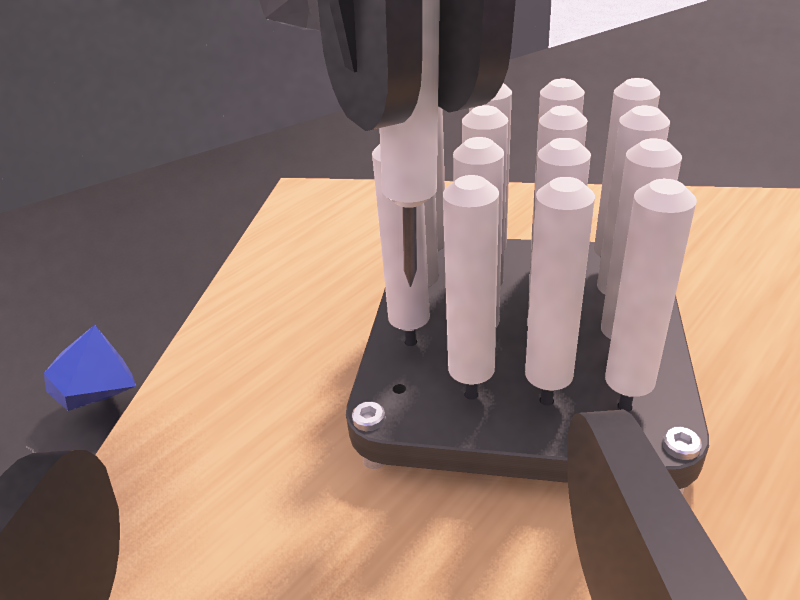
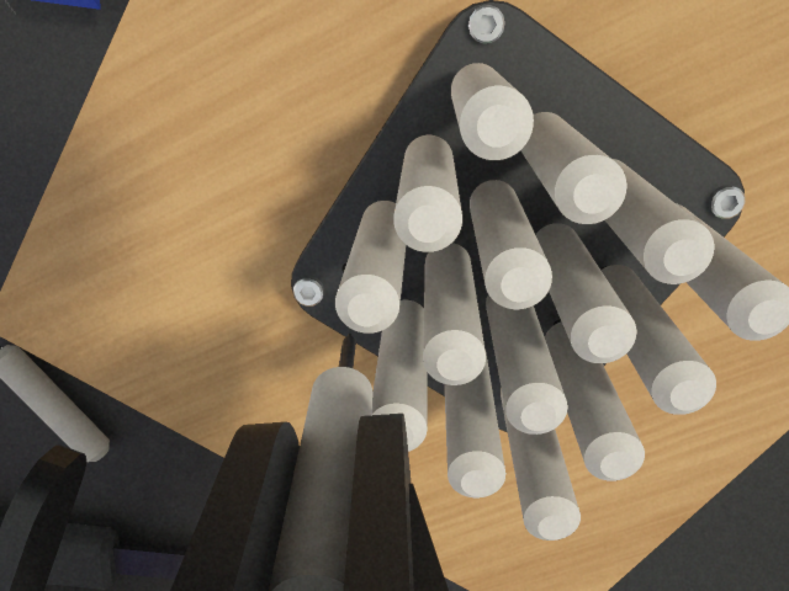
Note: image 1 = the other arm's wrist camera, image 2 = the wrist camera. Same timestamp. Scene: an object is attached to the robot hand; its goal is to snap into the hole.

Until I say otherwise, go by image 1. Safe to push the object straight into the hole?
Not yet. Tilt the object's tail end 3° to the left, pivoting on its leading end. Move the object 4 mm to the left and 1 mm away from the viewer. Then push it straight in.
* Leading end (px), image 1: [410, 286]
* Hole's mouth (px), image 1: [399, 388]
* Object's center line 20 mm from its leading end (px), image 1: [409, 186]
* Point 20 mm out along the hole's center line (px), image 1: [392, 313]
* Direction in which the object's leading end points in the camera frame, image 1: [0.02, 0.81, 0.59]
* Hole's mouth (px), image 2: [348, 268]
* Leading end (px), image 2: [350, 334]
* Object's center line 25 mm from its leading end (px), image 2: [339, 414]
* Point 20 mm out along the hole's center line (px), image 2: [336, 307]
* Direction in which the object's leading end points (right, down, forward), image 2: [0.00, -0.40, 0.92]
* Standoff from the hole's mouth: 26 mm
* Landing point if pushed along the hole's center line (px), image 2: [364, 278]
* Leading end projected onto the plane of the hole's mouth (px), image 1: [417, 390]

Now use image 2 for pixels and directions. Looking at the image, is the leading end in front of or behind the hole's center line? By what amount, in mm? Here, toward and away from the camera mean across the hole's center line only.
1 mm behind

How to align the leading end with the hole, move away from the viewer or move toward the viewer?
Toward
